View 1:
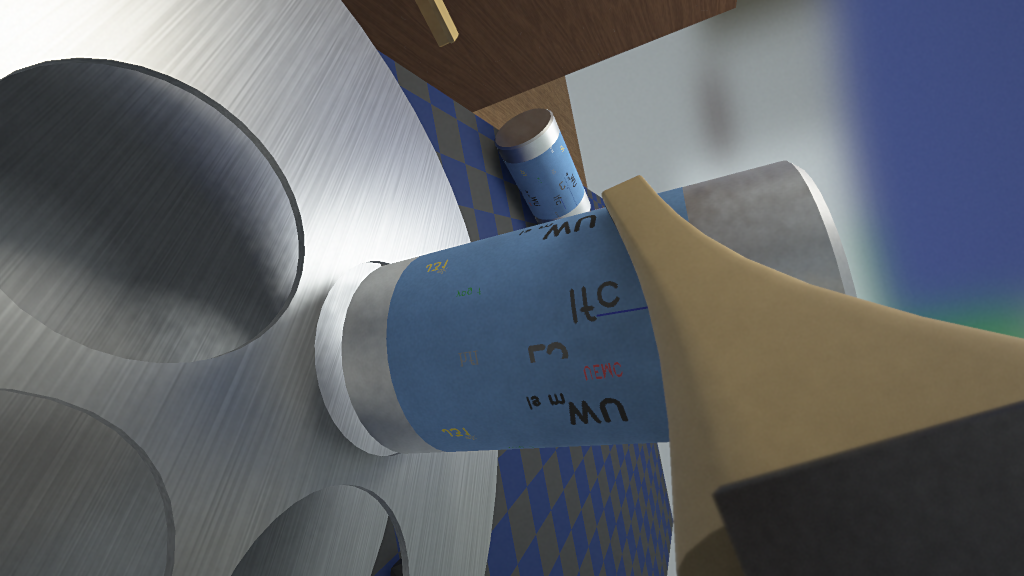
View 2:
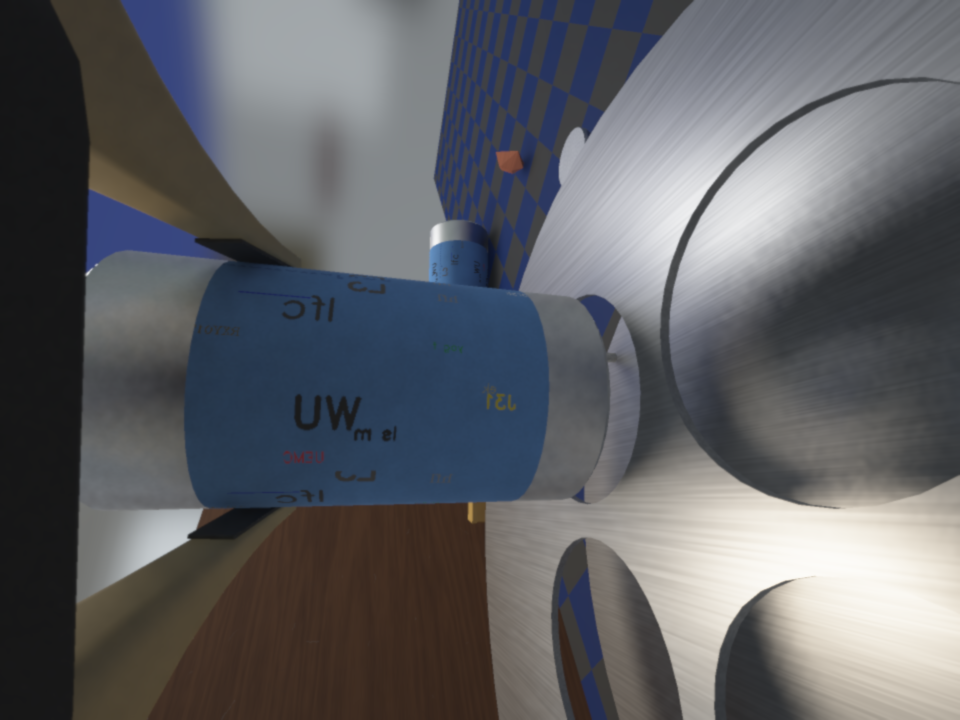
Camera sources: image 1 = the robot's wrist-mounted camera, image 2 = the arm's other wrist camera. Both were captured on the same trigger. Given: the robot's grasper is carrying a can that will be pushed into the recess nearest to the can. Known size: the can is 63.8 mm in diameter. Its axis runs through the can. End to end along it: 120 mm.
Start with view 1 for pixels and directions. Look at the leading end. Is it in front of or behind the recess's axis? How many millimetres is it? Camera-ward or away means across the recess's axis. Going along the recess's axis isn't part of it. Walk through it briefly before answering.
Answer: View 1: leading end at (408, 355), recess at (393, 354)
View 2: leading end at (560, 396), recess at (578, 397)
Let g be the gap along the axis, d the offset away from view 1's camera, and s the offset downward in view 1
s ≈ 1.1 mm
In view 1 it looks 5.0 mm out along the axis: 0.77 g + 0.64 d = 5.0
In view 2 it looks 0.0 mm across the axis (down is positive): -0.73 d - 0.69 s = 0.0
Solving: g = 7.4 mm, d = -1.0 mm
Final answer: 1.0 mm in front
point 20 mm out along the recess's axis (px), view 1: (440, 346)
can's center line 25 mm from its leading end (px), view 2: (485, 393)
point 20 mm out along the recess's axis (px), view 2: (521, 394)
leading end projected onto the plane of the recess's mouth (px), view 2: (580, 397)
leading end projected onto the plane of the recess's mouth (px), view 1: (391, 357)
